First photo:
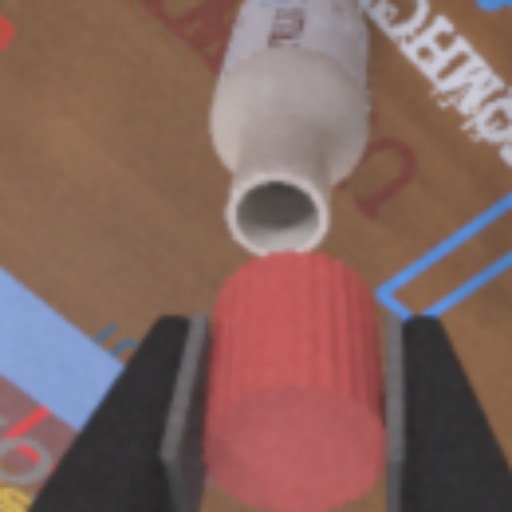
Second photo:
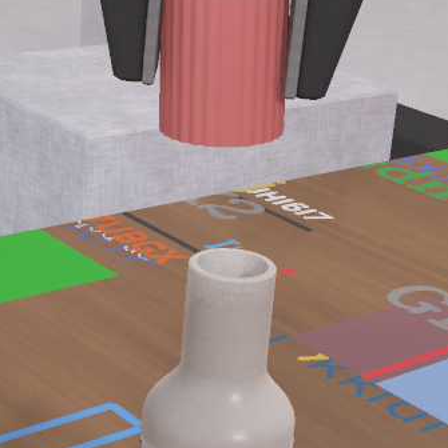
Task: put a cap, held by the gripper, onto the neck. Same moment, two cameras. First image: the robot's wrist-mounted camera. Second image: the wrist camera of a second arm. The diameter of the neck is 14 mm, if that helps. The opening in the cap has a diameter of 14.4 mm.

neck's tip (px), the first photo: (277, 217)

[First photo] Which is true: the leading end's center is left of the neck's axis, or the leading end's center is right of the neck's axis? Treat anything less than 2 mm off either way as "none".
right

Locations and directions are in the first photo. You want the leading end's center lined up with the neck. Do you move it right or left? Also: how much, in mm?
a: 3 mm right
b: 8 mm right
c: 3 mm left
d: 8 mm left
c
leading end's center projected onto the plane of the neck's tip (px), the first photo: (303, 214)

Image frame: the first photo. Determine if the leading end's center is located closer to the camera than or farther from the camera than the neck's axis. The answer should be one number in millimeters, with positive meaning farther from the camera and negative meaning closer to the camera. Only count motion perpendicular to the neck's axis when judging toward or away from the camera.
-1
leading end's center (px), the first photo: (295, 316)
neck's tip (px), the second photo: (232, 263)
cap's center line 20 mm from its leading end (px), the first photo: (296, 437)
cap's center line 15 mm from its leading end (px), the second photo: (224, 32)
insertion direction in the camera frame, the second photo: [-0.08, 0.93, 0.35]
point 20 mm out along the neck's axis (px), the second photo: (243, 143)
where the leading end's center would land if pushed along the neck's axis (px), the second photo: (210, 263)

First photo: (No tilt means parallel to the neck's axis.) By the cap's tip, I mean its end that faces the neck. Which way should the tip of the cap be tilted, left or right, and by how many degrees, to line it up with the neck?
Right, 3 degrees

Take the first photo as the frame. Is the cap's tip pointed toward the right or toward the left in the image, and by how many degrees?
Toward the left, 3°
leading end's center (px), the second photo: (221, 129)
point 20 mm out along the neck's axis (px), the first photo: (266, 308)
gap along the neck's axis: 22 mm
